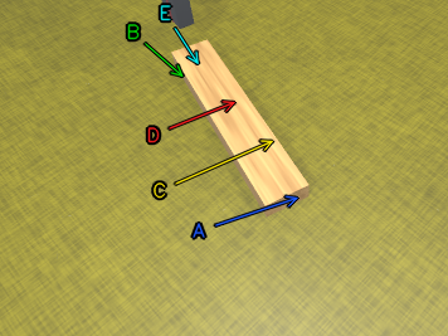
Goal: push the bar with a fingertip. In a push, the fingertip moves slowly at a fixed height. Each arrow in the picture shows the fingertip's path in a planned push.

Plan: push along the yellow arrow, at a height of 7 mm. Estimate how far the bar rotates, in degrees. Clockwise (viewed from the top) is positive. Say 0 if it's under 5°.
-24
